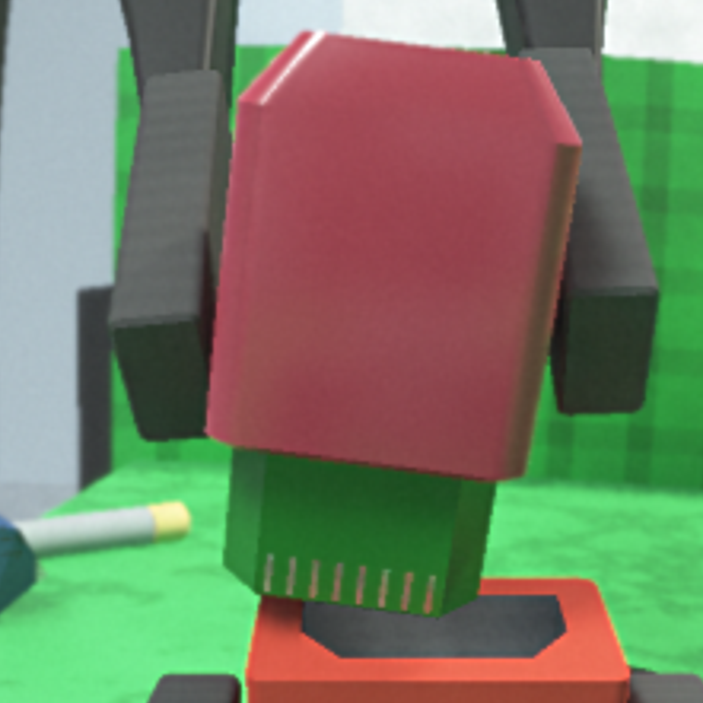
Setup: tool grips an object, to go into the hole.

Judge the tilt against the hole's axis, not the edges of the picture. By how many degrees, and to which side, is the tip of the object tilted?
7° to the left
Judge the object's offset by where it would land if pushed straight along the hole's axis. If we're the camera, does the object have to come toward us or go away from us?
toward us
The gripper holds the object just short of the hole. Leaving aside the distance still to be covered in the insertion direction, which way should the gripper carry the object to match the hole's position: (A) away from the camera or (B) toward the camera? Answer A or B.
B
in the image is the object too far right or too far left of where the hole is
too far left
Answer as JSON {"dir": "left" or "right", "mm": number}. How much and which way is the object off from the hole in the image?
{"dir": "left", "mm": 8}
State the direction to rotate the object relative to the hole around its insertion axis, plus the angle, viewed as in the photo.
counterclockwise, 2°
